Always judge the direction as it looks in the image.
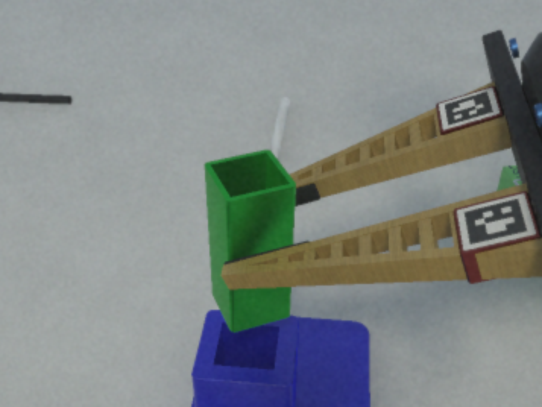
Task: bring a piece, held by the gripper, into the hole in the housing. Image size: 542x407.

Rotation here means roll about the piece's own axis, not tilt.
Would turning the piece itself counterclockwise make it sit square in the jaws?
No
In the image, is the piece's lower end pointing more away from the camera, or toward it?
Away
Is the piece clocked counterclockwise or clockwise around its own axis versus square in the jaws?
Counterclockwise
